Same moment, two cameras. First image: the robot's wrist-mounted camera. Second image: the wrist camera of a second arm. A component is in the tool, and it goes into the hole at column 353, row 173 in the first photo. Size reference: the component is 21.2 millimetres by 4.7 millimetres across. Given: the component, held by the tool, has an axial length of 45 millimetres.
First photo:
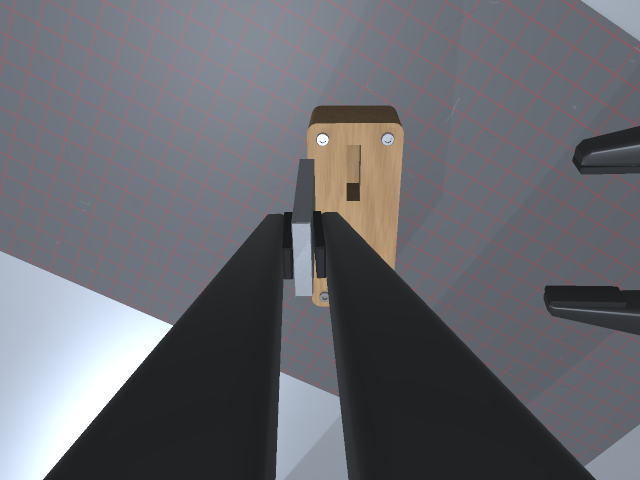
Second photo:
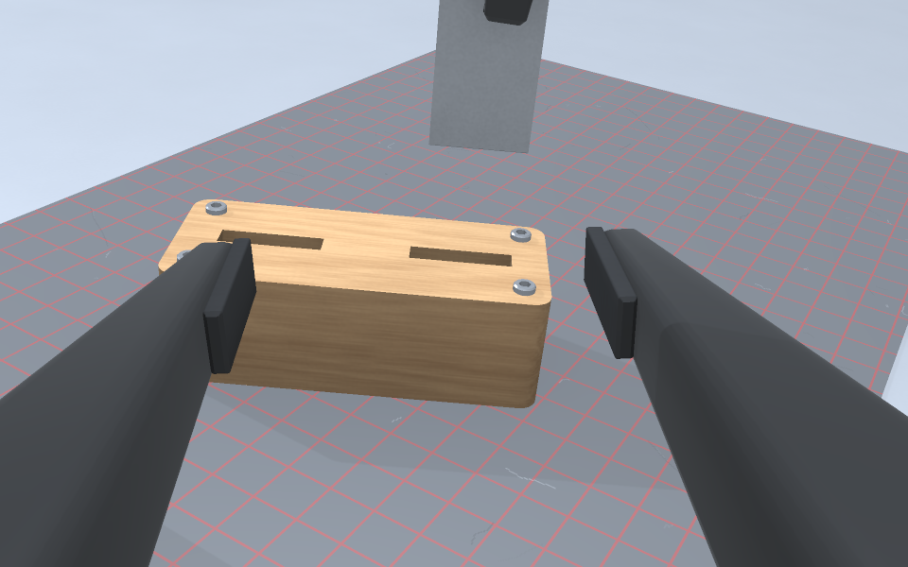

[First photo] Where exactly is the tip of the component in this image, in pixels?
(308, 189)
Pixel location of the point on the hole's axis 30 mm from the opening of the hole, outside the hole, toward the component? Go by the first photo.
(354, 208)
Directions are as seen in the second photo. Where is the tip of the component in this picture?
(478, 144)
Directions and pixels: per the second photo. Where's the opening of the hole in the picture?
(460, 256)
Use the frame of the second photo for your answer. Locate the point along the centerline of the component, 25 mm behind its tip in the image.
(490, 30)
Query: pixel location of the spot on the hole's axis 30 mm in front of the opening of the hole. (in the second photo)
(474, 122)
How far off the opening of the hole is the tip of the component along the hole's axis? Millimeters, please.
19.2 mm
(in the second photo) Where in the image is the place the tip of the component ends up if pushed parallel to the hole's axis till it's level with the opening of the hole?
(470, 224)
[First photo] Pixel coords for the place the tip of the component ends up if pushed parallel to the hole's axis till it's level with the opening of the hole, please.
(311, 169)
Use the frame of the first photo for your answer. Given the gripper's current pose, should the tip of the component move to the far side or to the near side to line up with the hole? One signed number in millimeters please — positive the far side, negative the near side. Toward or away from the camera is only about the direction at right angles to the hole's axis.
0.8
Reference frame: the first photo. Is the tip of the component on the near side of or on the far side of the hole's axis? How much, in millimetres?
Near side, 0.8 mm
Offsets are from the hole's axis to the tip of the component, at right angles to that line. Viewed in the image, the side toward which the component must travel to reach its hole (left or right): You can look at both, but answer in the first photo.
Right
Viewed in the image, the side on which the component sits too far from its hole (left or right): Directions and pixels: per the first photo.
Left
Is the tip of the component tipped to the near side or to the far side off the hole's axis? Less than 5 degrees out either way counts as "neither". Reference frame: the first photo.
neither
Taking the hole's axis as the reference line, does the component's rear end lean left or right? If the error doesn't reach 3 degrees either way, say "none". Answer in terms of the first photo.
none
